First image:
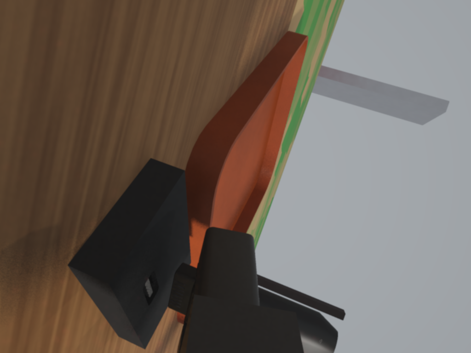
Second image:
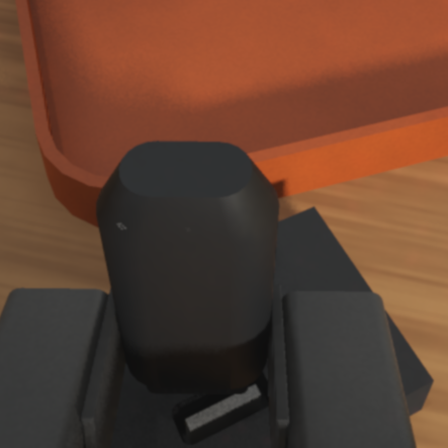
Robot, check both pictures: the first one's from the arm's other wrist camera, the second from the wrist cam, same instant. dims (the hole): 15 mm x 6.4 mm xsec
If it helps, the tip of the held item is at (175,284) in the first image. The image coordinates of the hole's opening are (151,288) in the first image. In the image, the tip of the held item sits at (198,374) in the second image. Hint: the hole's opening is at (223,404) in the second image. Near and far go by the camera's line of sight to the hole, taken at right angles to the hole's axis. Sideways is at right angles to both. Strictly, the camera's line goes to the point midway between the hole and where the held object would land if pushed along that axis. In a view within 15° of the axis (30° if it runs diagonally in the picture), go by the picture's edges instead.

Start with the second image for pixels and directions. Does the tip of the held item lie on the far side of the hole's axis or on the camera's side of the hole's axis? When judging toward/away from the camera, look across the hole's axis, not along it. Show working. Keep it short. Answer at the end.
The second image: tip at (198,374), hole at (223,404)
The first image: tip at (175,284), hole at (151,288)
Let g be the gap along the axis, d the offset away from the second image's camera, and s the offset to the right in the second image
s ≈ -3.5 mm
In the second image it looks 4.1 mm out along the axis: 0.38 g + 0.93 d + 0.03 s = 4.1
In the first image it looks 5.9 mm out along the axis: 0.96 g + 0.18 d + 0.22 s = 5.9
Solving: g = 6.6 mm, d = 1.8 mm
So: far side
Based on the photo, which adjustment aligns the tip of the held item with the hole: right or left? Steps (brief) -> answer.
Tip at (198,374), hole at (223,404)
Gap along the axis ≈ 6.6 mm
Pushed straight in, it lands at (199,393)
Its miss has a component of 23.7 px left
Scale that way ≈ 6.77 px/mm
Offset = 23.7 / 6.77 = 3.5 mm
So: right
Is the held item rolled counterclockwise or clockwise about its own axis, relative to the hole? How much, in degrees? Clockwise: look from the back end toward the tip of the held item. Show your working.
Across its tip, its midline runs from (147,373) to (248,374)
Matched to the hole, that would run from (151,396) to (243,352)
So it's rolled about 27° clockwise
So: clockwise, 27°
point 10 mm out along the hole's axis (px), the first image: (181,301)
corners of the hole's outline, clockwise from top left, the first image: (154,268), (159,288), (148,306), (142,288)
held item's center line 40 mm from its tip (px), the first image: (304,341)
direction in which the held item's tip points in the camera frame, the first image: [-0.92, -0.33, 0.19]
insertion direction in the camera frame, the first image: [-0.92, -0.33, 0.19]
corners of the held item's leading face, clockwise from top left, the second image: (149,353), (248,354), (248,395), (145,394)
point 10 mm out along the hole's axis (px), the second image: (223,374)
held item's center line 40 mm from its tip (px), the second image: (188,208)
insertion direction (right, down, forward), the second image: [-0.02, 0.72, 0.69]
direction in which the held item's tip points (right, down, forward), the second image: [-0.02, 0.72, 0.69]
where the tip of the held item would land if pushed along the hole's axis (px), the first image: (155,276)
